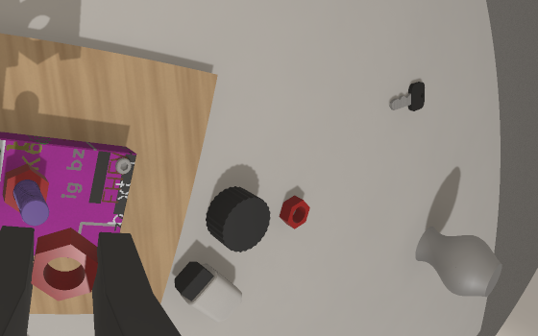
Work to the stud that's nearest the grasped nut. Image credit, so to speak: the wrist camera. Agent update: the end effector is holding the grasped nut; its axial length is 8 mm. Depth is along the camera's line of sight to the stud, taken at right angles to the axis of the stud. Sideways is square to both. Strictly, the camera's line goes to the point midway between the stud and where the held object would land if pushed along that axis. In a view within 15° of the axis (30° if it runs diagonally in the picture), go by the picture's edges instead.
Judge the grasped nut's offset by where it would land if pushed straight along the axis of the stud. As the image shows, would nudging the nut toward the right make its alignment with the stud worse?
Yes
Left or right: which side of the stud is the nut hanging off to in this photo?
right
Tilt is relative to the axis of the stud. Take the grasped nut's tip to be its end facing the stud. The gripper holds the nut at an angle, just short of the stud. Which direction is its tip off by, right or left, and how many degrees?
Right, 15 degrees
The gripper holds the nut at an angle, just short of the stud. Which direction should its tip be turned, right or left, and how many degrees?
Left, 15 degrees
